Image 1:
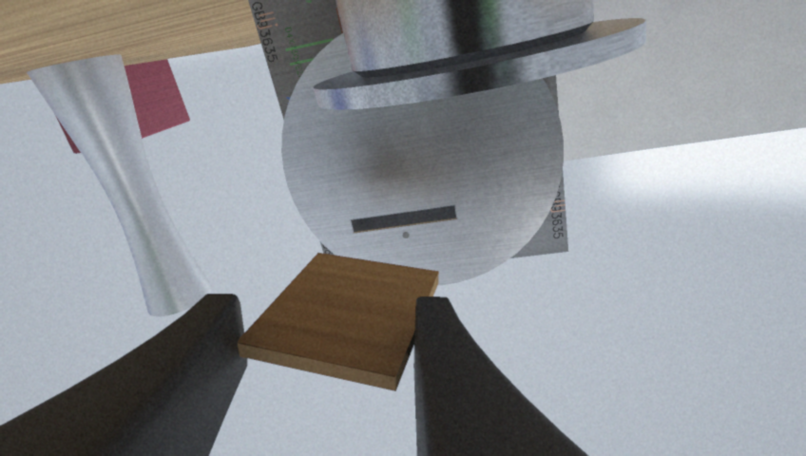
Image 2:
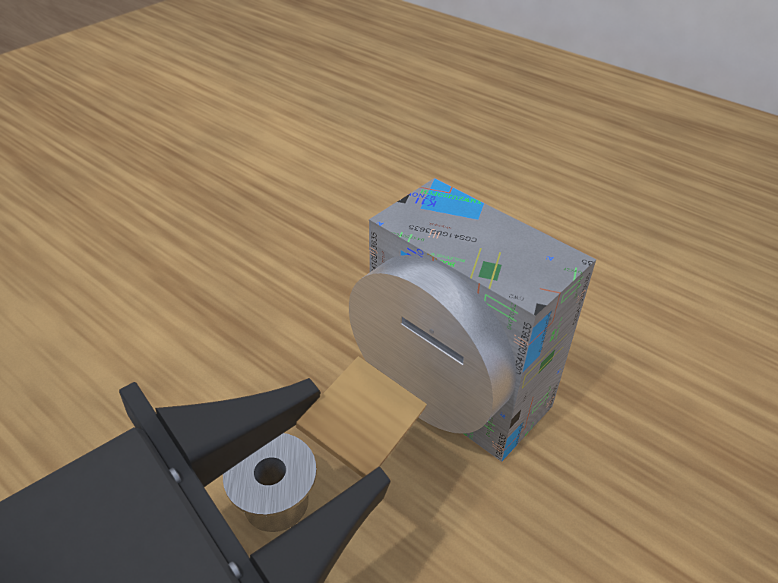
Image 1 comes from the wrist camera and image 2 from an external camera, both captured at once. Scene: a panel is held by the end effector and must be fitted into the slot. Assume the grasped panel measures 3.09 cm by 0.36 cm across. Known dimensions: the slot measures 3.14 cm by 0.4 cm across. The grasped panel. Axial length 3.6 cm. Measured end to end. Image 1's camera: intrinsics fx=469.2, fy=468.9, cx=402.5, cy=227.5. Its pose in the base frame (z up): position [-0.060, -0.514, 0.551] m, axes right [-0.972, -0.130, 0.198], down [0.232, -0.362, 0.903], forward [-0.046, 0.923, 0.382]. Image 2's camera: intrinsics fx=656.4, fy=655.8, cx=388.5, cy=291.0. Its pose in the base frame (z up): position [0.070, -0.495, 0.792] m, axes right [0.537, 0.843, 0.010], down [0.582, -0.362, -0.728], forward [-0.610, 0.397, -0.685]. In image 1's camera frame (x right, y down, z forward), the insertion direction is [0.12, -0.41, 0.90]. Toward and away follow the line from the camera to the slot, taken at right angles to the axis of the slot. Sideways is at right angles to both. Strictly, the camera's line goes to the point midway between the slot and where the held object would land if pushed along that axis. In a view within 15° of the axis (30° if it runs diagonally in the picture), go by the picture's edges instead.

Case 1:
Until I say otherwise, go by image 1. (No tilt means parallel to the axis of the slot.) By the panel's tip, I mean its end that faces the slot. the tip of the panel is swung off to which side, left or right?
right

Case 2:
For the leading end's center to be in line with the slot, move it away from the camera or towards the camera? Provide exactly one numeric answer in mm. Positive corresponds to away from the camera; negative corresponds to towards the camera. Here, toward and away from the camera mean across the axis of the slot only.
-2

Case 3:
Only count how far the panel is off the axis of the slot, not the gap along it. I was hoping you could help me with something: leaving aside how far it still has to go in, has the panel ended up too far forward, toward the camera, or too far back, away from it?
back

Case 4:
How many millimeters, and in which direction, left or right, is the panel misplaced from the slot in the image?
2 mm, left

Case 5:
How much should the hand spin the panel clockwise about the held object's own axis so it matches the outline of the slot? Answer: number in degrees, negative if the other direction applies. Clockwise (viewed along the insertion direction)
-13

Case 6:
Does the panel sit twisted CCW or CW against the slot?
It sits twisted 13° CW.

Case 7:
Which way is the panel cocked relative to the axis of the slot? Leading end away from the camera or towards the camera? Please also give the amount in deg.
Towards, 4°

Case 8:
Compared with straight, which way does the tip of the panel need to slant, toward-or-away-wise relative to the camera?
Away from the camera

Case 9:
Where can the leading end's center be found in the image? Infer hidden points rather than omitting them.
(377, 267)

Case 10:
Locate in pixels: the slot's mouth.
(402, 219)

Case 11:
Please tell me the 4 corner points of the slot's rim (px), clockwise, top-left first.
(350, 220), (454, 205), (456, 218), (353, 232)

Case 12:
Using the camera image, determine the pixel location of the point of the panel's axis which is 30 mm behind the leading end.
(326, 345)

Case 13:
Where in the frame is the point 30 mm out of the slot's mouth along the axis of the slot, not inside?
(387, 269)

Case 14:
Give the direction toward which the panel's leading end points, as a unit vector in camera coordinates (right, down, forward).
[0.27, -0.42, 0.87]

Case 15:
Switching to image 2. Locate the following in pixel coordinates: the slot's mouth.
(431, 339)

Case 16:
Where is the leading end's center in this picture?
(391, 381)

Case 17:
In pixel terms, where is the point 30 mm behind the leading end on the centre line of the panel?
(342, 439)

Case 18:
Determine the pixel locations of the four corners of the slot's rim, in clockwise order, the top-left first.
(401, 316), (463, 357), (462, 364), (401, 323)

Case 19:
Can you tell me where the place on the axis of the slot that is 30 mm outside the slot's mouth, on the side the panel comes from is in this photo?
(378, 383)

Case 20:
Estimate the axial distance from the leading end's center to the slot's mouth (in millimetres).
27 mm

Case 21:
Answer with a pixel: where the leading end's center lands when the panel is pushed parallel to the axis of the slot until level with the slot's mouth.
(437, 342)

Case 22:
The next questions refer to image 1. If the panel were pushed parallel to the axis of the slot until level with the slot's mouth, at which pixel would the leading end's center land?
(392, 223)
